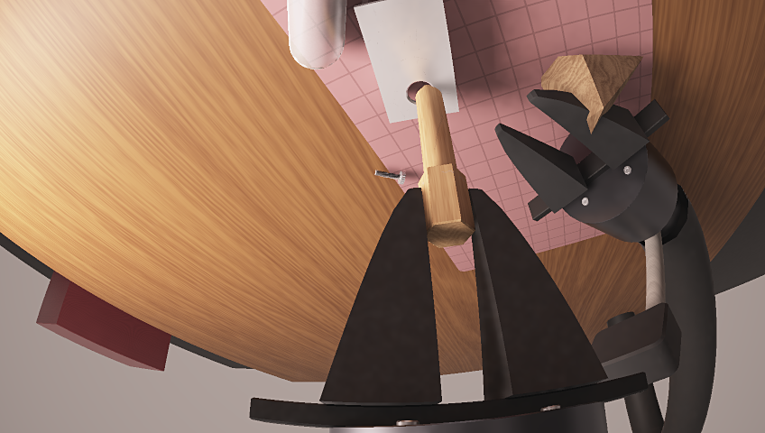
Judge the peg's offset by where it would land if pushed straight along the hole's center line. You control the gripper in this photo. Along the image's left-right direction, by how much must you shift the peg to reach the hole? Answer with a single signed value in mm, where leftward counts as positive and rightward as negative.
+3.8 mm

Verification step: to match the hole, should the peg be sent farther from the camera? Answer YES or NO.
YES

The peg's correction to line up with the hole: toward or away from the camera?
Away
